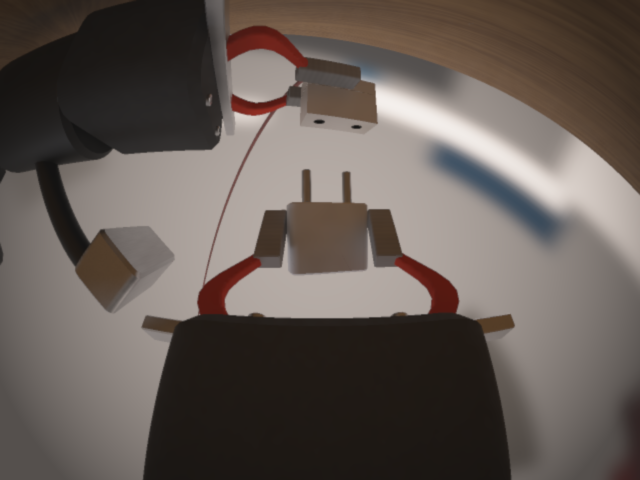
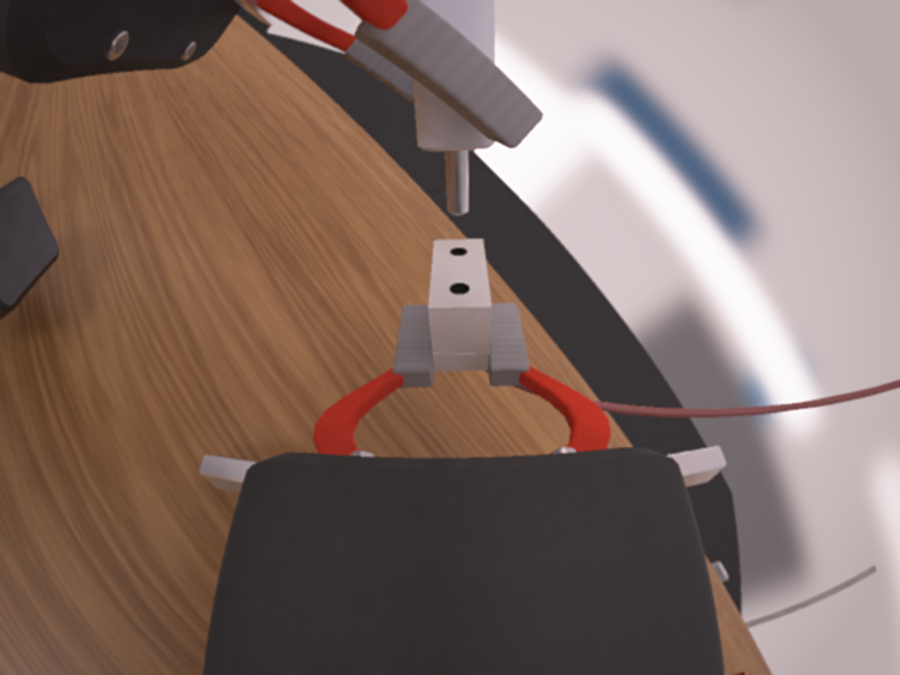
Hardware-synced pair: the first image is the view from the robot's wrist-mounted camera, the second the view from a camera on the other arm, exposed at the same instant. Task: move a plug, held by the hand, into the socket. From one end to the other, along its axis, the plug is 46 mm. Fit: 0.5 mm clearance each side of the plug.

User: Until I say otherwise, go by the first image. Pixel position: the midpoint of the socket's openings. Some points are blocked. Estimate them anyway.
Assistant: [338, 124]

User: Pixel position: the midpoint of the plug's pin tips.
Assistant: [326, 170]

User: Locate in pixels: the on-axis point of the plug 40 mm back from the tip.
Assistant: [328, 258]

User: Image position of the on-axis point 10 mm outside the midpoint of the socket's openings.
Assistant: [338, 143]

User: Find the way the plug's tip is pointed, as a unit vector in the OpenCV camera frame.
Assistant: [-0.01, -1.00, -0.05]

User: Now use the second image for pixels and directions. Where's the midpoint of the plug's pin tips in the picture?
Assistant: [457, 196]

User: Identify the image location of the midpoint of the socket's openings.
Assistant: [459, 268]

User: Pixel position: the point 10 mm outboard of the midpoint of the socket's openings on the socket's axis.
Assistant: [458, 237]

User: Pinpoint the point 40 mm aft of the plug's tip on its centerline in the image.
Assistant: [451, 23]

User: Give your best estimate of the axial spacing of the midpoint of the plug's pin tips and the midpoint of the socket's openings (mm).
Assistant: 24.1 mm

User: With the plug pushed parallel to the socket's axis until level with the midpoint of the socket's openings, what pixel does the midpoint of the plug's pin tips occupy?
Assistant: [459, 280]

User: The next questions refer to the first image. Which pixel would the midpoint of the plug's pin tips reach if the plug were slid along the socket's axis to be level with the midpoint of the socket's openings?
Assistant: [327, 122]

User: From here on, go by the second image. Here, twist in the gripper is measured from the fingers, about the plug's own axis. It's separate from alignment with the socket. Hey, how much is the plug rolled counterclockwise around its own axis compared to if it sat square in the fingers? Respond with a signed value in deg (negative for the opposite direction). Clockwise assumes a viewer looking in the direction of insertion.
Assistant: -17

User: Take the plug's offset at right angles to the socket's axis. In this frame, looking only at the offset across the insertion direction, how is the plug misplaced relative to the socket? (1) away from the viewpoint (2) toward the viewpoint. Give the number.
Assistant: 2

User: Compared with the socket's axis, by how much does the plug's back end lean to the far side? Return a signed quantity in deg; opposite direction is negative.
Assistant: 1

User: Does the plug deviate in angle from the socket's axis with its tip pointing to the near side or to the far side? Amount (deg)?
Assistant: near side, 1 deg

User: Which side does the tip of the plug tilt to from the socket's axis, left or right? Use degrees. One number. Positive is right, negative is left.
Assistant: 0

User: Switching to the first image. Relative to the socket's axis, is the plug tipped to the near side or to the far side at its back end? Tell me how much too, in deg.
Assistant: far side, 1 deg

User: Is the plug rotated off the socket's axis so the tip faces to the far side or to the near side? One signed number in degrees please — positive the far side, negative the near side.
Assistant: -1

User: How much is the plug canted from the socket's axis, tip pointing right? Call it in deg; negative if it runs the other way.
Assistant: -1

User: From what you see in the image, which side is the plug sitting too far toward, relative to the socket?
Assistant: The left

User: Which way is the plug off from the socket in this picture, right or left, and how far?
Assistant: Left, 5.4 mm
